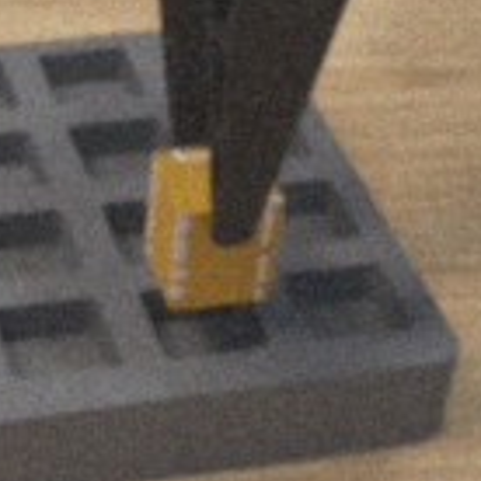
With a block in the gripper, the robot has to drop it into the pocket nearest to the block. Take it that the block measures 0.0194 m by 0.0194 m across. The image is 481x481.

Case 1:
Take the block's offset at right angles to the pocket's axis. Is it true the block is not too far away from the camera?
No
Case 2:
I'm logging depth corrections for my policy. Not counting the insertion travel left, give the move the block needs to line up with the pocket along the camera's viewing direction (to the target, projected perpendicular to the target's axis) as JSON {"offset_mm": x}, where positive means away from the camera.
{"offset_mm": -2.8}
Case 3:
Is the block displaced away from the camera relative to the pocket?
Yes
